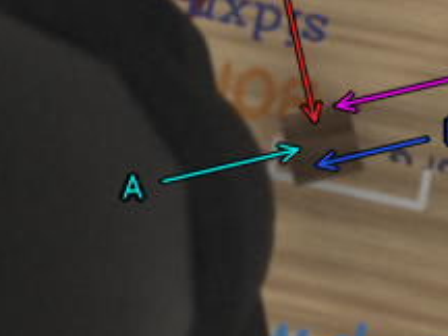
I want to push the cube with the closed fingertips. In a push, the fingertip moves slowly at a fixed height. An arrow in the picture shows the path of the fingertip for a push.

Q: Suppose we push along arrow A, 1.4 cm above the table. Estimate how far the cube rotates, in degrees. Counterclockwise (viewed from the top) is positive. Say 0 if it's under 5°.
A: 0
